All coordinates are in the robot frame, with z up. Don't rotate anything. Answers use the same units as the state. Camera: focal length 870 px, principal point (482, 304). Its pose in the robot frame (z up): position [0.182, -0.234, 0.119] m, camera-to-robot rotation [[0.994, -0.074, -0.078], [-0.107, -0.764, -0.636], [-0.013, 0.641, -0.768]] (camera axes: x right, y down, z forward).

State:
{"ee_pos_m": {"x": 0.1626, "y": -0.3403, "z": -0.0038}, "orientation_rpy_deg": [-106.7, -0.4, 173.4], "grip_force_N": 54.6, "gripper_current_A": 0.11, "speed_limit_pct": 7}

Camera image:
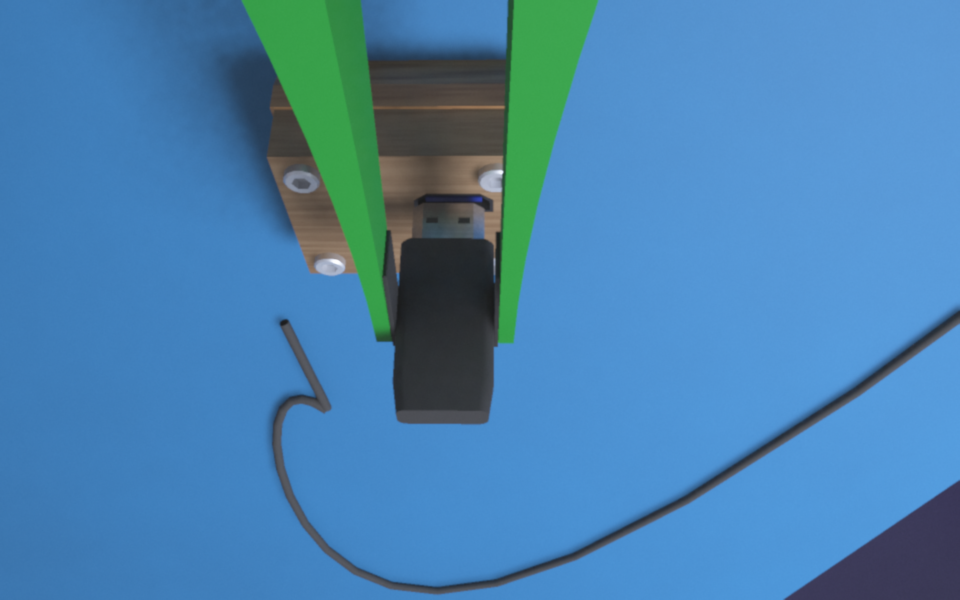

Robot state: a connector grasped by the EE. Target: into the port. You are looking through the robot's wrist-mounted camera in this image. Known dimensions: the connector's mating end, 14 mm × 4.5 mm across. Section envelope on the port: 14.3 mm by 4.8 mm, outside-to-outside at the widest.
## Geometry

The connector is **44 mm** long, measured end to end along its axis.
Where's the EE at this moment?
{"x": 0.1626, "y": -0.3403, "z": -0.0038}
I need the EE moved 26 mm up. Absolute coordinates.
{"x": 0.1626, "y": -0.3403, "z": 0.0222}
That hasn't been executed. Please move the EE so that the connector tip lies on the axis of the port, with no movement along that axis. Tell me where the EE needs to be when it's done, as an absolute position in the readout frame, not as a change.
{"x": 0.1635, "y": -0.3405, "z": -0.0038}
